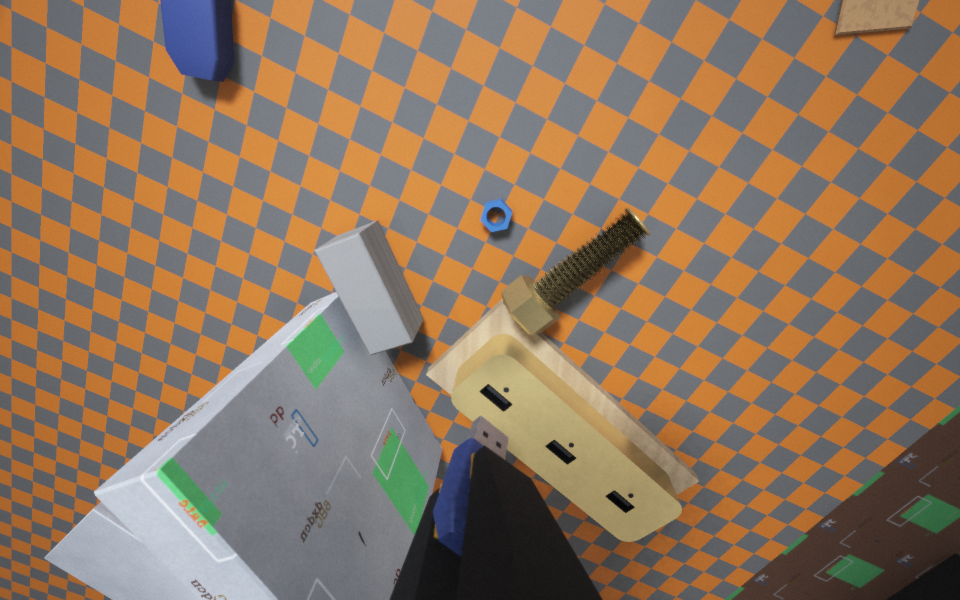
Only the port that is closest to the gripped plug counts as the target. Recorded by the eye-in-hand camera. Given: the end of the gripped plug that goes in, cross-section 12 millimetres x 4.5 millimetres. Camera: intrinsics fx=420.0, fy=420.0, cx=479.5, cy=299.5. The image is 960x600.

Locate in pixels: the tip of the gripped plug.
[490, 429]

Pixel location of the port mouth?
[496, 398]

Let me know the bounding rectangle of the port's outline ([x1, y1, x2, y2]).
[478, 383, 513, 412]

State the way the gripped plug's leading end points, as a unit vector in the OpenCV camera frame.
[0.20, -0.45, 0.87]

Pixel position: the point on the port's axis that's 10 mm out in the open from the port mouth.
[494, 415]

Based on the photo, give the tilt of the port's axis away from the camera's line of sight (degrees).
36°

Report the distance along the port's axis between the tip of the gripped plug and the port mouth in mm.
19.6 mm

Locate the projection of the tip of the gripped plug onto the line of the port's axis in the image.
[493, 435]

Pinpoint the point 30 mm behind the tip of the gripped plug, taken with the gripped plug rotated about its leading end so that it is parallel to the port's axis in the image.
[483, 510]

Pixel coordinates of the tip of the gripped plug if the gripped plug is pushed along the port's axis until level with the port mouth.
[493, 392]

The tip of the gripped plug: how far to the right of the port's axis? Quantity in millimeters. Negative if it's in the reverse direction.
-0.9

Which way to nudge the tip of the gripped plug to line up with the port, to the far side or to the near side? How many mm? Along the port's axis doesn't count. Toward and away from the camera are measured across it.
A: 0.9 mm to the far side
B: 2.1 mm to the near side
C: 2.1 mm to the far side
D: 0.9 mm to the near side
C

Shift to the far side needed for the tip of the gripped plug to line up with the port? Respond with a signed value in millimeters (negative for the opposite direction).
2.1

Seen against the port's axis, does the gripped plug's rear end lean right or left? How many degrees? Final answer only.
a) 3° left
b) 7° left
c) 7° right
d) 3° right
b

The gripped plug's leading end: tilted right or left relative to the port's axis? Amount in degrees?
right, 7°

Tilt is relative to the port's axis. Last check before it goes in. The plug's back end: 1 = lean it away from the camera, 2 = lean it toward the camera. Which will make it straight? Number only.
2

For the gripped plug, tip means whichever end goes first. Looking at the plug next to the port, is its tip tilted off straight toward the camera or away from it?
Its tip is tilted off toward the camera.
